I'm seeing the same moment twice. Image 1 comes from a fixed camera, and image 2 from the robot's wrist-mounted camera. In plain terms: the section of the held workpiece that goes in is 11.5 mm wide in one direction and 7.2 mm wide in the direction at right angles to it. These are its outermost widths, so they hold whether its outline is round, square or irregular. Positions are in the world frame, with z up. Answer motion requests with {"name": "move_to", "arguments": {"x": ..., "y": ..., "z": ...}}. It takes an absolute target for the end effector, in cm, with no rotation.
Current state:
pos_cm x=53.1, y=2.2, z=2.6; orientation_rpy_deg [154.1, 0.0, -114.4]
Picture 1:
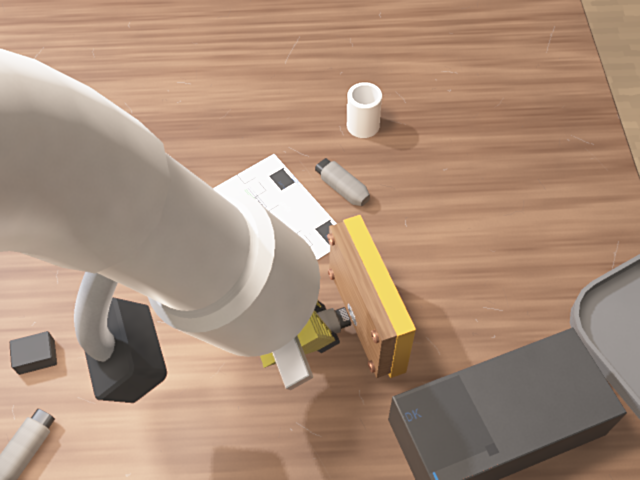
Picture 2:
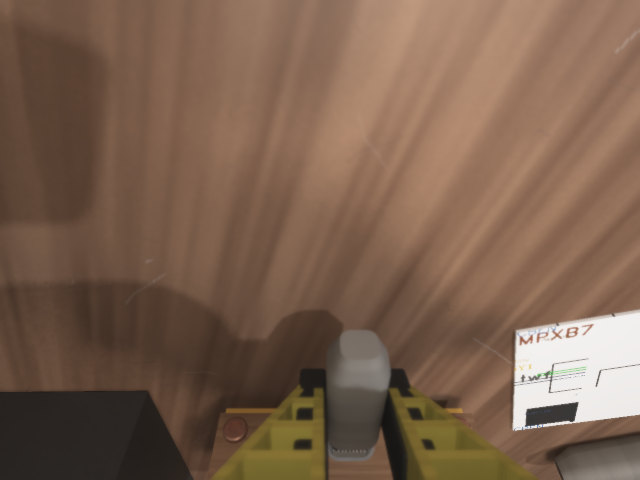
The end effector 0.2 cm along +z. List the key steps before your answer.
Now at x=53.1, y=2.2, z=2.6
Move by x=0.0, y=0.0, z=0.2
x: 53.1 + 0.0 = 53.1
y: 2.2 + 0.0 = 2.2
z: 2.6 + 0.2 = 2.8
Answer: {"name": "move_to", "arguments": {"x": 53.1, "y": 2.2, "z": 2.8}}
